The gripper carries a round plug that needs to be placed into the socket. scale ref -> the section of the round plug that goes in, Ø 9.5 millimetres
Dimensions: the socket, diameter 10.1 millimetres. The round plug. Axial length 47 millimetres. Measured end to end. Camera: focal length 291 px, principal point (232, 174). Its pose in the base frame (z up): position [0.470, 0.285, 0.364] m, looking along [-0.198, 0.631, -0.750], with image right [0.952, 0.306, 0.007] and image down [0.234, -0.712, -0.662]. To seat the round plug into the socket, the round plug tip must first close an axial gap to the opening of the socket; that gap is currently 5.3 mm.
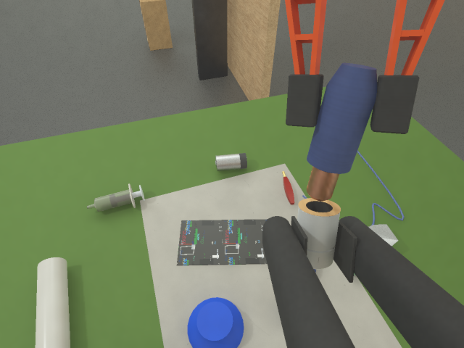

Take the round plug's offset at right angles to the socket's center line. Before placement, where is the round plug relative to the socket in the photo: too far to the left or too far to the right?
It's too far to the left.
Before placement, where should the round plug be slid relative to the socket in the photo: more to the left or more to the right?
It should be slid more to the right.
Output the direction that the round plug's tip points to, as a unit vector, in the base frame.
[-0.01, -0.35, -0.93]
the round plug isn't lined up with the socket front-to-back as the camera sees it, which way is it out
forward, toward the camera
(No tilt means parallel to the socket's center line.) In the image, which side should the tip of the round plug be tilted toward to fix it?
Right
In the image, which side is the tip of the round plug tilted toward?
Left
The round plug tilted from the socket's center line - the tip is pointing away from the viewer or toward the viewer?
away
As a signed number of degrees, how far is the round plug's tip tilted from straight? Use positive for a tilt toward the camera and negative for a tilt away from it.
-6°
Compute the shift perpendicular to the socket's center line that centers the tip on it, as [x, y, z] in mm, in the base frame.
[0.9, 1.9, -0.8]
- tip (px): (317, 196)
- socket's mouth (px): (319, 206)
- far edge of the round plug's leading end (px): (318, 191)
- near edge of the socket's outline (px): (318, 212)
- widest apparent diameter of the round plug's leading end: 18 px
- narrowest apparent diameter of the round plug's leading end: 9 px
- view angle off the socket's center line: 65°
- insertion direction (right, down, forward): [0.00, 0.94, 0.35]
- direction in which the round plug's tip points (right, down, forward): [-0.12, 0.87, 0.48]
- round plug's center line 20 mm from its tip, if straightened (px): (323, 144)
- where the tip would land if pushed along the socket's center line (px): (316, 208)
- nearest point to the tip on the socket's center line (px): (320, 194)
